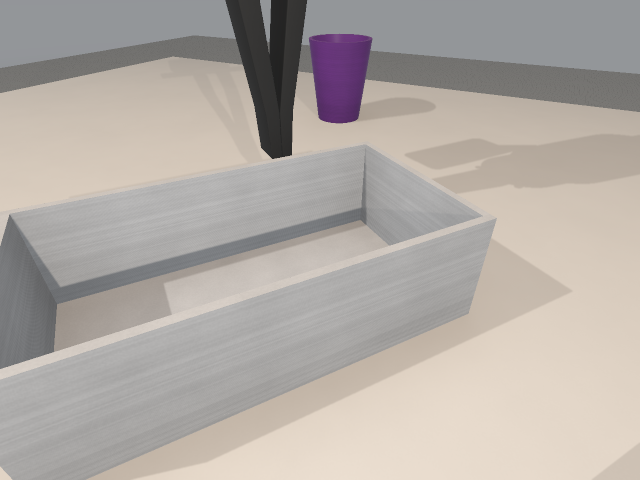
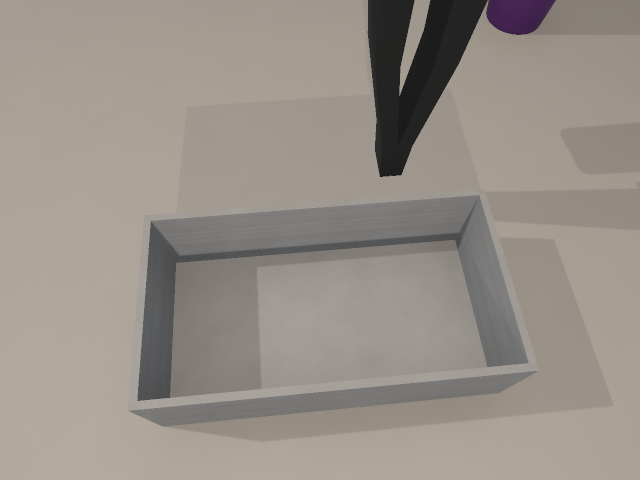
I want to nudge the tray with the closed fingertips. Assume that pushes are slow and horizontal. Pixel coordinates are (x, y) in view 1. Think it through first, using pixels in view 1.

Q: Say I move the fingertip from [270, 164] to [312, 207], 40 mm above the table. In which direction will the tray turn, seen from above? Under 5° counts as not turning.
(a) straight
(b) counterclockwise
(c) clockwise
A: Center of mass: [253, 279]
Looking along the push, its line passes 44 mm left of the center of mass.
Pushing on the left turns it clockwise.
Answer: c
